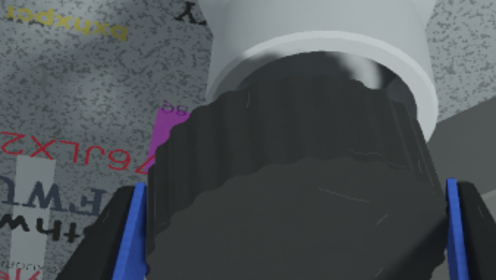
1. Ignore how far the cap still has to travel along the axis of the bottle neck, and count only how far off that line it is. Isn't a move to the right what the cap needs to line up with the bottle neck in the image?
Yes
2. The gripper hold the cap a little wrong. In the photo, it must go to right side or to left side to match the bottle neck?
Right side
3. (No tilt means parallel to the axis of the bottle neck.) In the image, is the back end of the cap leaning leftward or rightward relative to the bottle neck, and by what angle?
Rightward, 8°
